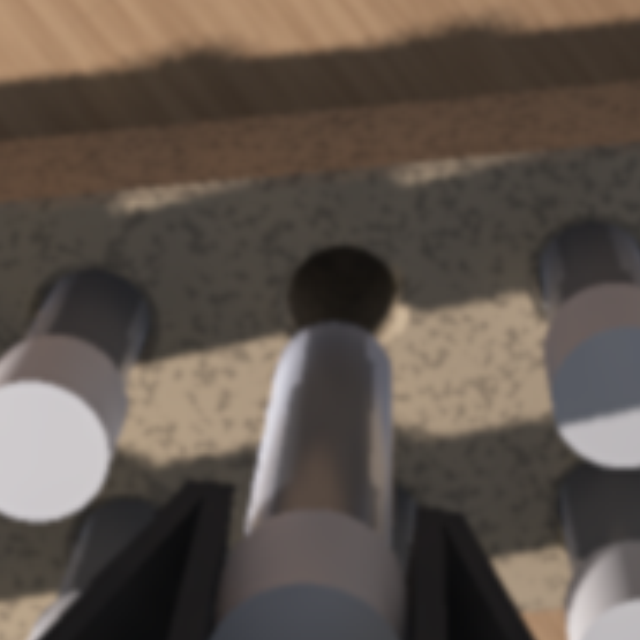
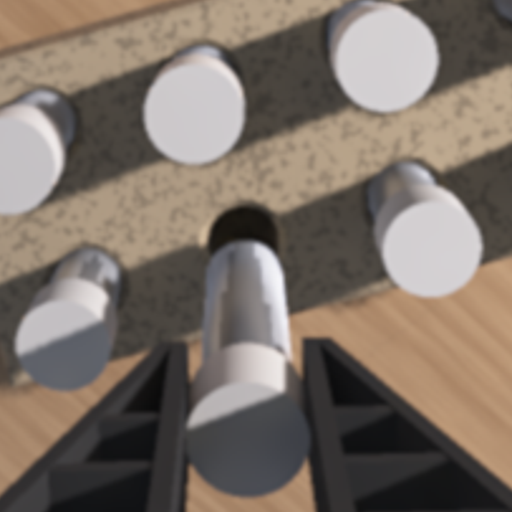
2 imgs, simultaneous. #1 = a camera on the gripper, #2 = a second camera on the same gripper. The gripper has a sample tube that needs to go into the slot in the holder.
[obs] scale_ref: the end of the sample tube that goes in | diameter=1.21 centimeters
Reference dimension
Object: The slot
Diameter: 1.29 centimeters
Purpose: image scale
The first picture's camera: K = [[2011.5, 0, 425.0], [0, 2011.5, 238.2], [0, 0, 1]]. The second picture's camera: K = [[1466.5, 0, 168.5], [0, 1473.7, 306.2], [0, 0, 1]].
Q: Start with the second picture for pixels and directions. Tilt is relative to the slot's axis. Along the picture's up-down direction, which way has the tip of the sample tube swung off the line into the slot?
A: Upward

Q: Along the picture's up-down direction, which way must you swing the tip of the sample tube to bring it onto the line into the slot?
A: Downward
